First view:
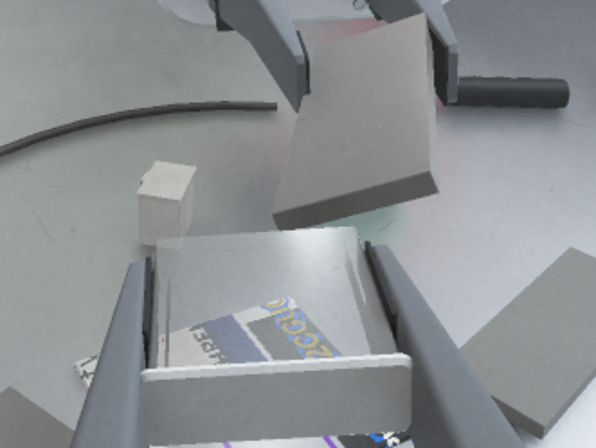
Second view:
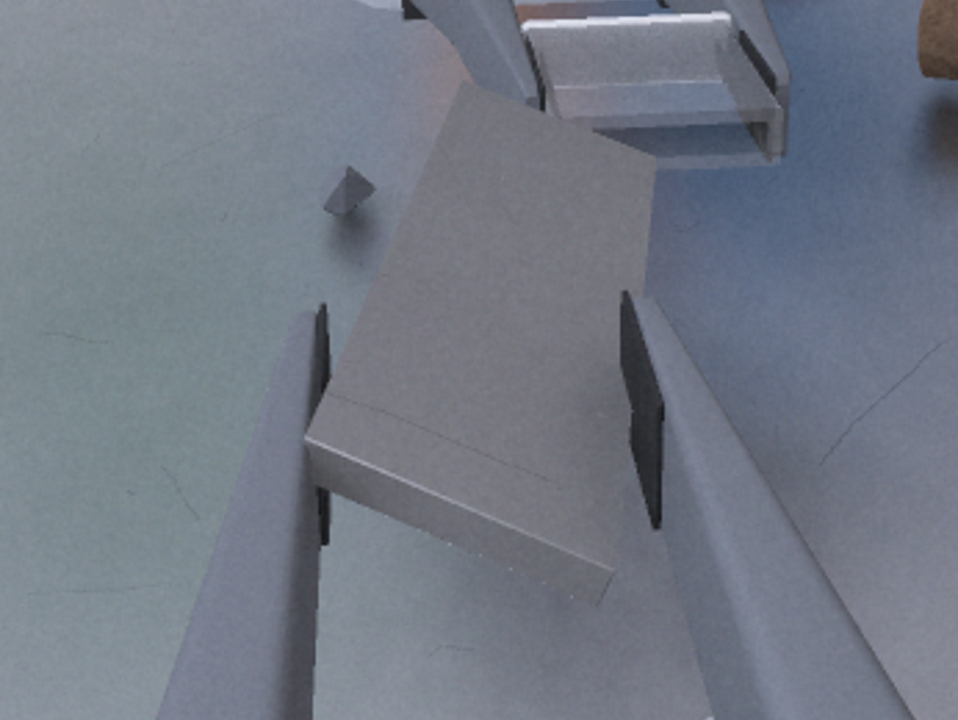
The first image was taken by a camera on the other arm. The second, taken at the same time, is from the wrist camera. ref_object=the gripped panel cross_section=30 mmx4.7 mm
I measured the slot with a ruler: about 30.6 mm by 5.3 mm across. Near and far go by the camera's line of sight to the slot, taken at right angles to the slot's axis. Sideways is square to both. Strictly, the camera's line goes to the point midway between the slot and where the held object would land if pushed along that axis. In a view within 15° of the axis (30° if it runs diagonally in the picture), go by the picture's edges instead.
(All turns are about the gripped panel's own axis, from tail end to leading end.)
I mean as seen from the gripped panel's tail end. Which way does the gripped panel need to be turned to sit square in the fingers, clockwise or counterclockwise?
counterclockwise

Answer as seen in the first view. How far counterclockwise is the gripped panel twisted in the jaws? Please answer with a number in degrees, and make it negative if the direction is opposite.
21

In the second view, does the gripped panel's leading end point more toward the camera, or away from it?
away

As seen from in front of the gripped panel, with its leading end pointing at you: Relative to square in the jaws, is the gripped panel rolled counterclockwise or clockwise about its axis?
counterclockwise
